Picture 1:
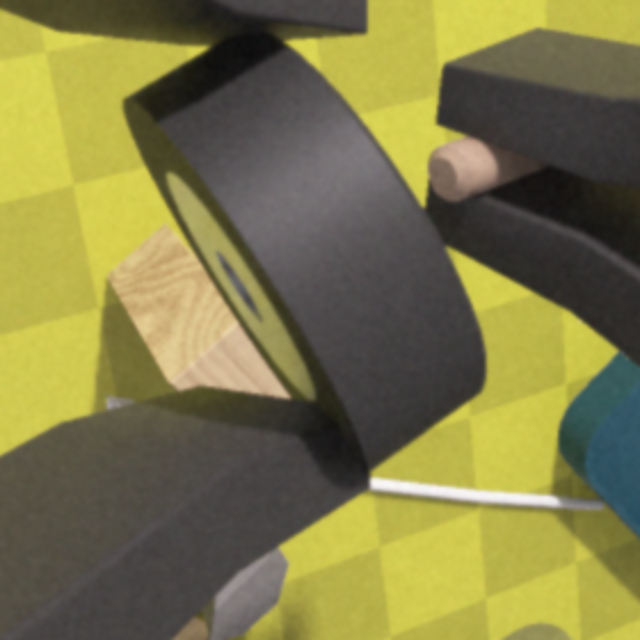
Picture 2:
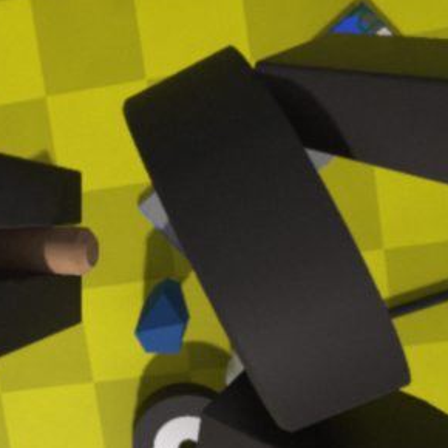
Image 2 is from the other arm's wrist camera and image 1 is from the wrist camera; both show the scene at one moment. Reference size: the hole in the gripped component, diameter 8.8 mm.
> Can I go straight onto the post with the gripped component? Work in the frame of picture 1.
No. Swing the gripped component's back end 13° toward the top of the picture and 28° to the near side, pivoting on its leading end. Shift the gripped component 1 mm to the far side. Then guide it straight on.
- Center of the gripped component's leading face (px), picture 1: [356, 210]
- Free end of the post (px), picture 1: [442, 175]
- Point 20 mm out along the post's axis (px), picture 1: [316, 221]
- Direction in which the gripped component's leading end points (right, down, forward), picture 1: [0.83, -0.52, 0.21]
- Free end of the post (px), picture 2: [92, 251]
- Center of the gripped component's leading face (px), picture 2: [200, 260]
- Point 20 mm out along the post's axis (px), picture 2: [239, 257]
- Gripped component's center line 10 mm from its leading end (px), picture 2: [275, 226]
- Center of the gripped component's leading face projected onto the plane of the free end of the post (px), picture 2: [89, 255]
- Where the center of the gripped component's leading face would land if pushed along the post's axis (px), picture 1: [451, 175]
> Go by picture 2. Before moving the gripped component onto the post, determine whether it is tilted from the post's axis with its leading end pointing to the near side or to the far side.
Near side
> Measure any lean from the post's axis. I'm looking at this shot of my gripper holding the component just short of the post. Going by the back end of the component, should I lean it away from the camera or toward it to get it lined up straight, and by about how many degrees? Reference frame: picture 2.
Toward the camera, 13°
